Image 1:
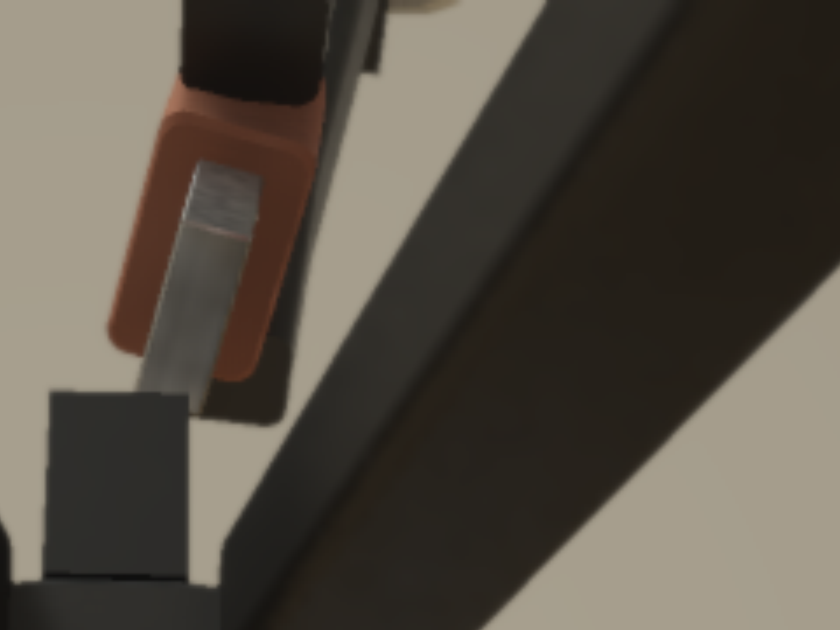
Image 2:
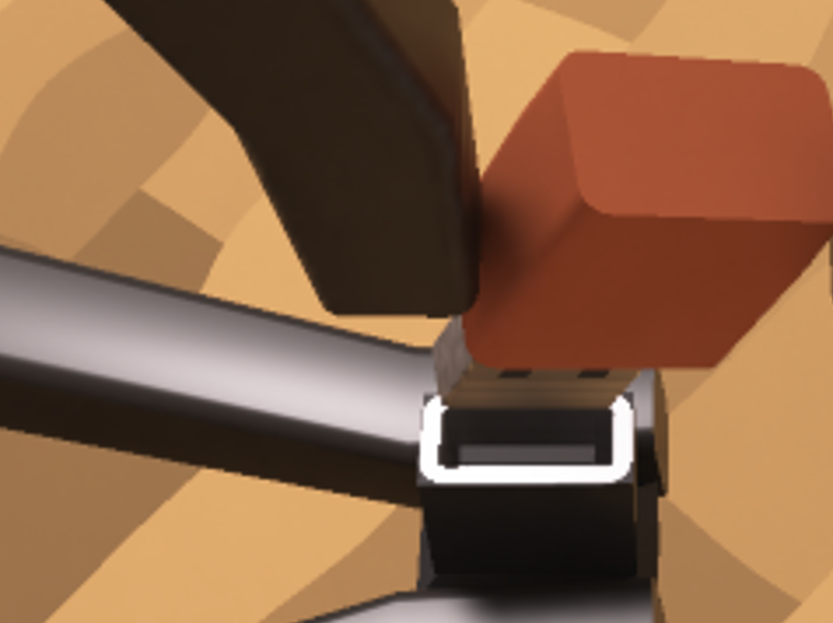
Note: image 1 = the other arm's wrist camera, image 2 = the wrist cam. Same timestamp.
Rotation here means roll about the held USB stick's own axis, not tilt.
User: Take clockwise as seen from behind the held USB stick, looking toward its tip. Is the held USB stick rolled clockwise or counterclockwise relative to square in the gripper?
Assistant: Counterclockwise
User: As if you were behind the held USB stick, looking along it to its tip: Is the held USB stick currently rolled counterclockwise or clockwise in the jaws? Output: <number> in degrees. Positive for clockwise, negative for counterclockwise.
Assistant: -10
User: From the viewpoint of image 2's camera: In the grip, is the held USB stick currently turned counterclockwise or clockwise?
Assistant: Counterclockwise
